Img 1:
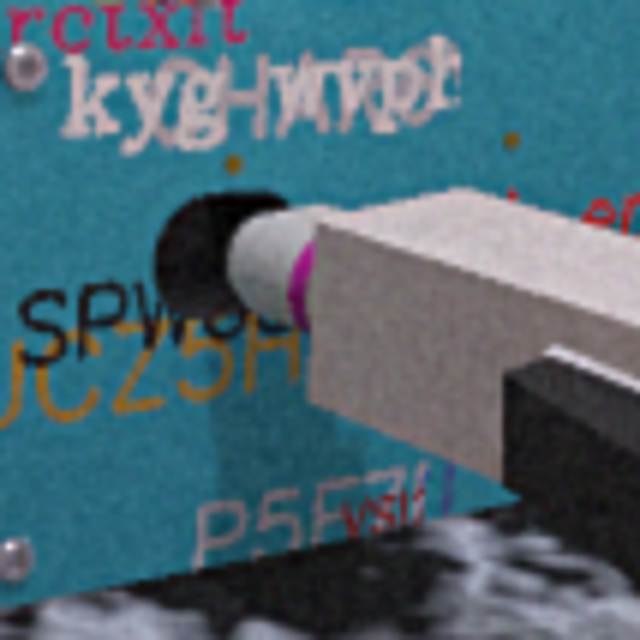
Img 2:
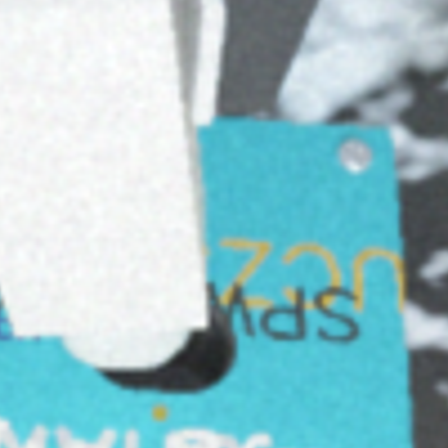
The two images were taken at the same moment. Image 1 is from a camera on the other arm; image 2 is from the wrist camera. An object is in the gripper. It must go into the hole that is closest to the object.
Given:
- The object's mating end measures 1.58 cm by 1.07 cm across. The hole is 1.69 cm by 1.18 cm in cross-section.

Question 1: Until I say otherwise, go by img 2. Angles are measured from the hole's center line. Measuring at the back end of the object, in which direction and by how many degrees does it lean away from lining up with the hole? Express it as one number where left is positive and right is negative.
+8°

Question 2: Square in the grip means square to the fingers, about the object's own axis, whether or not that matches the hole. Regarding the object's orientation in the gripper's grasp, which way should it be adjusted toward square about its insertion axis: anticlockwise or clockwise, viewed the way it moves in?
Anticlockwise

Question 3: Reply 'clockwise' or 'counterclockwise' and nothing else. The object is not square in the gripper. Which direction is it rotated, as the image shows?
clockwise

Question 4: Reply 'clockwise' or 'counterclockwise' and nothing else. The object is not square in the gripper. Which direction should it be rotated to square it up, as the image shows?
counterclockwise

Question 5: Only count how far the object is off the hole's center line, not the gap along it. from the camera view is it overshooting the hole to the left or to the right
to the left

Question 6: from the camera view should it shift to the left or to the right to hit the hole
to the right
